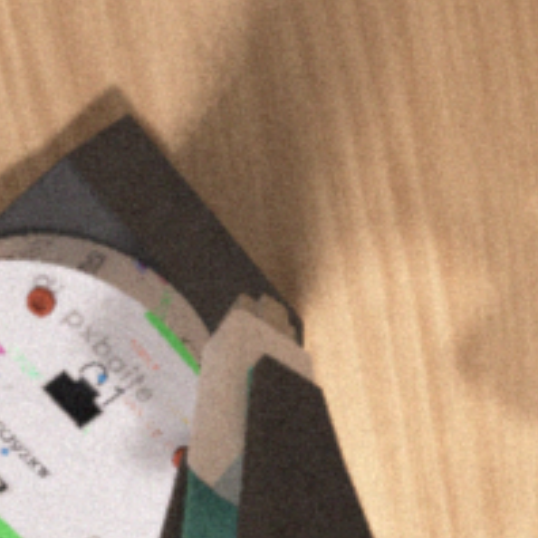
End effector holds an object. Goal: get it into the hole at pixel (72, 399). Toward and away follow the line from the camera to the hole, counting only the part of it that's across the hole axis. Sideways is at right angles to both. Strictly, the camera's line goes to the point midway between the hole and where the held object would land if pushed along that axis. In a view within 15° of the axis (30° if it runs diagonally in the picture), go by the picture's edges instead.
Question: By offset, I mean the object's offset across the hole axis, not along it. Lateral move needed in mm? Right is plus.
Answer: -28 mm

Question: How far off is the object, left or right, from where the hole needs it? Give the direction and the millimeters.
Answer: 28 mm right

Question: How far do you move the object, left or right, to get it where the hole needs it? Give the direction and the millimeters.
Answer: 28 mm left

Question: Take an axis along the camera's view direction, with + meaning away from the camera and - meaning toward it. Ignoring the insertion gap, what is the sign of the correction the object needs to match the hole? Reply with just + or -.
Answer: +

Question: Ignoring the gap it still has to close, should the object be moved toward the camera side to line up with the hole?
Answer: No

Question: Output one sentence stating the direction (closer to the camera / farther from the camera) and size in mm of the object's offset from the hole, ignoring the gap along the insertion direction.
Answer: The object is 33 mm closer to the camera.

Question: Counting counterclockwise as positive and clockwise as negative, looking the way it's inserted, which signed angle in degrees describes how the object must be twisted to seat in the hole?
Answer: -16°
